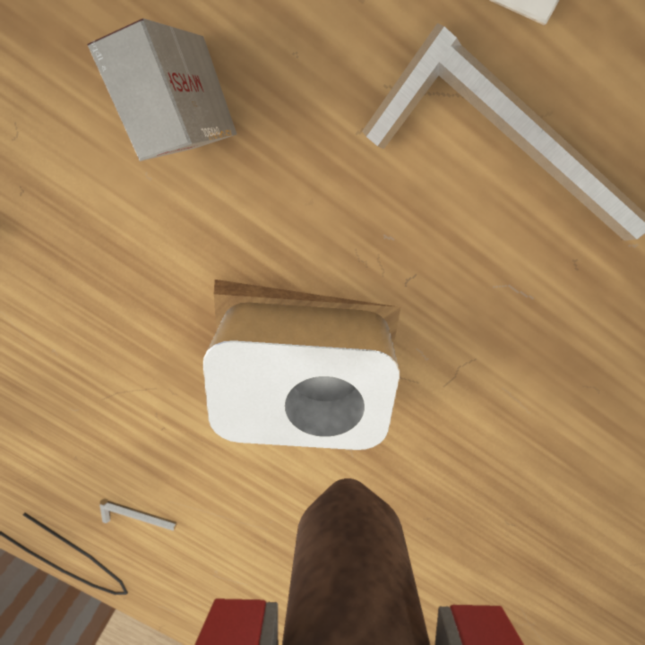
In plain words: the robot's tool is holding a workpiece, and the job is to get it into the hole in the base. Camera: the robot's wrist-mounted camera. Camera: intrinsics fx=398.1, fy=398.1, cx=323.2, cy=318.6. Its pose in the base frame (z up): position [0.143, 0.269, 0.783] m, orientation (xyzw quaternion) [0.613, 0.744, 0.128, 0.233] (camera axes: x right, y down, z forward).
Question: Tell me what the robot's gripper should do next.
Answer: Tilt the workpiece's tail end 20° away from the viewer, pivoting on its tip. Shift the workpiece 6.7 mm to the left and 5.9 mm away from the viewer. Then slide it straight in.
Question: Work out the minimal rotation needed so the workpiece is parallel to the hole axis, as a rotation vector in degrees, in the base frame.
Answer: [-3, 19, -3]
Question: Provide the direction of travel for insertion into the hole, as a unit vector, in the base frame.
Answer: [0.01, -0.17, -0.98]
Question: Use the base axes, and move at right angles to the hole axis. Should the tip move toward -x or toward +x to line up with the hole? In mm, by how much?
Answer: +x, 6.9 mm
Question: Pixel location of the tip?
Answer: (347, 498)
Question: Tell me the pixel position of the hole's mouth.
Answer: (324, 408)
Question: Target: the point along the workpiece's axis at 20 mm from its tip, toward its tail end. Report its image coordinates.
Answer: (350, 557)
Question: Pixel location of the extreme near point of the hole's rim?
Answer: (323, 376)
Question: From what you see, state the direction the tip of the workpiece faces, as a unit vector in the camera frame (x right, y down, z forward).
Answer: [0.03, -0.17, 0.98]
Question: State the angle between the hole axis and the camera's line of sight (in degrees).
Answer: 42°
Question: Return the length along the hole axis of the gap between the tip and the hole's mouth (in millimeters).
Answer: 40.4 mm
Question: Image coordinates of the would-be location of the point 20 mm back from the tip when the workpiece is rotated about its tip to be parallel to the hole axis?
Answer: (351, 580)
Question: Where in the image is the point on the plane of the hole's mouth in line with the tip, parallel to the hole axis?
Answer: (343, 395)
